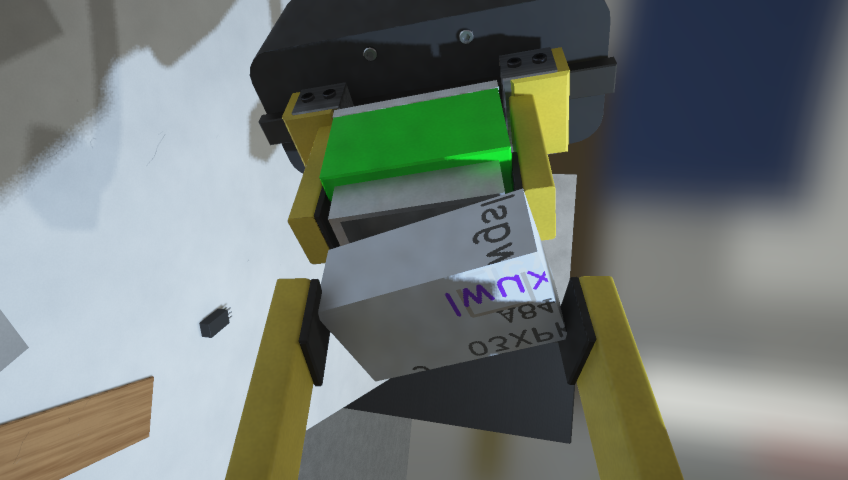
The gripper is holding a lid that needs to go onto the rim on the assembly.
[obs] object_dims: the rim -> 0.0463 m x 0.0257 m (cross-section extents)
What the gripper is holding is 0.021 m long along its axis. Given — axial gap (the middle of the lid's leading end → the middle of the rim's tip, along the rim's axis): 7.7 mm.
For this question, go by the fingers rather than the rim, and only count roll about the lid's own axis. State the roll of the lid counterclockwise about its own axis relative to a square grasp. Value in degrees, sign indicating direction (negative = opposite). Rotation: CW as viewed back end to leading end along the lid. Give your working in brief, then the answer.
Across its leading end, its midline runs from (356, 286) to (538, 234)
Square in the fingers, that would run from (345, 261) to (540, 262)
So it's rolled about 23° counterclockwise
Answer: 23
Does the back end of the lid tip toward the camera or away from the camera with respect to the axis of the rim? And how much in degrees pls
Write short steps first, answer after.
Leading end at (442, 261)
20 mm back along its center line: (444, 322)
If it were straight, that would be at (445, 325)
The difference has a component of 2.7 px toward the camera
At about 2.46 px/mm, that's 2.7 / 2.46 = 1.1 mm
Its back end leans asin(1.1 / 20) = 3° that way, so its leading end points away from the camera
Answer: toward, 3 deg
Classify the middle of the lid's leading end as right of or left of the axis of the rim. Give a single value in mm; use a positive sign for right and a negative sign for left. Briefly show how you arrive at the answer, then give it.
Leading end at (442, 261), rim at (423, 240)
Gap along the axis ≈ 7.7 mm
Pushed straight on, it lands at (441, 240)
Its miss has a component of 17.9 px right
Scale that way ≈ 3.64 px/mm
Offset = 17.9 / 3.64 = 4.9 mm
Answer: 4.9
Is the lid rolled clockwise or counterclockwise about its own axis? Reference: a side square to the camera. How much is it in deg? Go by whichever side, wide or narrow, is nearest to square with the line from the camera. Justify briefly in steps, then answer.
Across its leading end, its midline runs from (356, 286) to (538, 234)
Square to the camera, that would run from (346, 263) to (540, 259)
So it's rolled about 20° counterclockwise
Answer: counterclockwise, 20 deg
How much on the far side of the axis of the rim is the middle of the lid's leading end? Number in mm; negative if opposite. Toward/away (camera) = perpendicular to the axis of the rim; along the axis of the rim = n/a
0.2
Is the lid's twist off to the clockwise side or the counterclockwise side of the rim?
counterclockwise
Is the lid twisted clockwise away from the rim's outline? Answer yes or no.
No
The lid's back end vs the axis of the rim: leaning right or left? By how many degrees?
left, 1 deg
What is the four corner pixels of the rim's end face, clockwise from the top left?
(328, 219), (505, 192), (511, 260), (356, 280)
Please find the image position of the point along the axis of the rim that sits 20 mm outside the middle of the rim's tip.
(424, 298)
